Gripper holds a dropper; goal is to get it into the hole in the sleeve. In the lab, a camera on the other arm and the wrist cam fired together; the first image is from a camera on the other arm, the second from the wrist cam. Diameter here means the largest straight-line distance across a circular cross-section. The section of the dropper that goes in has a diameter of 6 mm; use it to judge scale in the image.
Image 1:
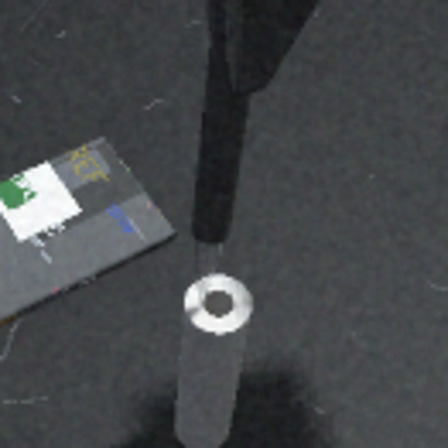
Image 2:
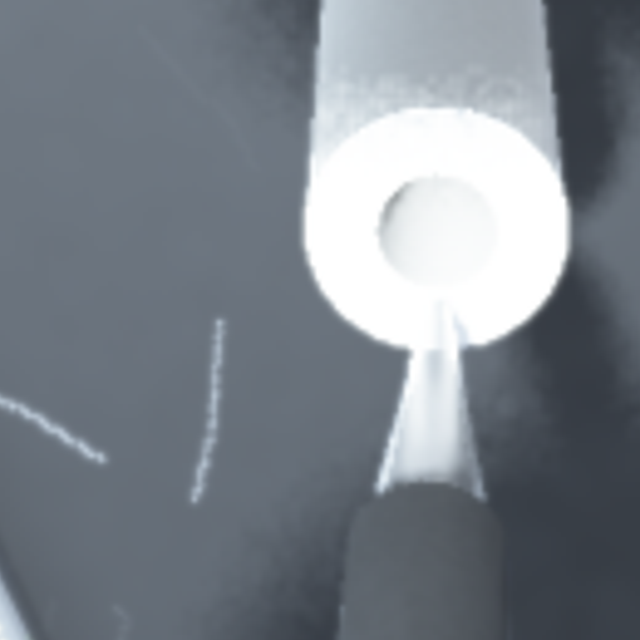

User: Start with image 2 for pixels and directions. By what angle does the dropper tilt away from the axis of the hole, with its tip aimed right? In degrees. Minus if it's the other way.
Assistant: 2

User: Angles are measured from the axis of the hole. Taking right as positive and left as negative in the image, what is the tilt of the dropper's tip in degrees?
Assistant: 2°

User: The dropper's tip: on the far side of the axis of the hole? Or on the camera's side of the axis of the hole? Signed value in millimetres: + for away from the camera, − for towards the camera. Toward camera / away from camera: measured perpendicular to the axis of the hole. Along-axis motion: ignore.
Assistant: 3.8

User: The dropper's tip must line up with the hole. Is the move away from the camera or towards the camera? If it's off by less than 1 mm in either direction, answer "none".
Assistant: Towards

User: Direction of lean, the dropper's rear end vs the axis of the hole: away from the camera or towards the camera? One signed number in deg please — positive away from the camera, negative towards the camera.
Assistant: -1

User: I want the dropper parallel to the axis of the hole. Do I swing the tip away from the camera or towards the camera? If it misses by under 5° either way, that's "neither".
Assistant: neither
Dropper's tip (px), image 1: (201,304)
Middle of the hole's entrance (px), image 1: (218,303)
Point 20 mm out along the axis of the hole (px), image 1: (225,251)
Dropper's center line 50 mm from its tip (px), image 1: (221,146)
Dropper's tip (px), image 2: (438,308)
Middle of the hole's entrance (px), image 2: (437,231)
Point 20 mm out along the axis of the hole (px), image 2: (440,410)
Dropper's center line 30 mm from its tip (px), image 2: (425,592)
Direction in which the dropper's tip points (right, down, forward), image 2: [0.00, -0.58, 0.81]
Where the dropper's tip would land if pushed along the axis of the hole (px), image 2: (438,296)
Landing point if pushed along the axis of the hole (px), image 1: (200,307)

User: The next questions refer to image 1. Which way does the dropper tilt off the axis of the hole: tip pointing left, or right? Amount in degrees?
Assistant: Left, 1°
